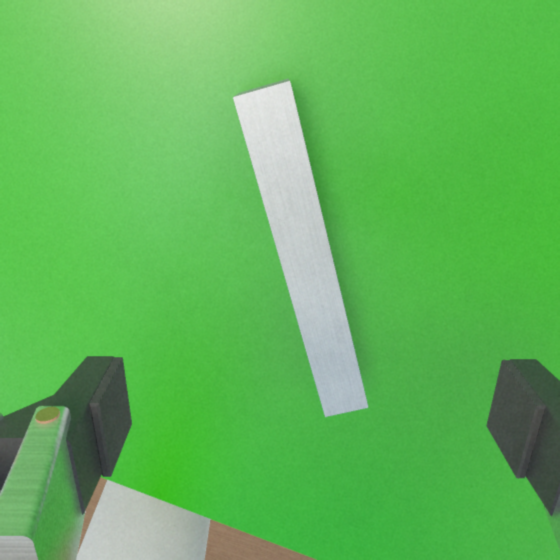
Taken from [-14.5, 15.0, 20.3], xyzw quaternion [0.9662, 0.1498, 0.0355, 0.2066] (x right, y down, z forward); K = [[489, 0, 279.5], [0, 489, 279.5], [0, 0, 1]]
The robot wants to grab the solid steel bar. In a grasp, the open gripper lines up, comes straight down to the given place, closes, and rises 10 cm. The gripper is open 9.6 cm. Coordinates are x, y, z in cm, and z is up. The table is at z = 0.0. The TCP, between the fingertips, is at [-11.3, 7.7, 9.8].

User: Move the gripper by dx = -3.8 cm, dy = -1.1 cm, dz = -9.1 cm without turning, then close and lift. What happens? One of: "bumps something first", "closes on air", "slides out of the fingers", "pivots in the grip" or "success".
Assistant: bumps something first

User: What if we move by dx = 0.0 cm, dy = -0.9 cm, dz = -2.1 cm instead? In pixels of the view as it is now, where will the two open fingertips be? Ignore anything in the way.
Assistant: [141, 373] and [451, 375]

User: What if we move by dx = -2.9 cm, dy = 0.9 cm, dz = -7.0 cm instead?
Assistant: [108, 239] and [361, 241]
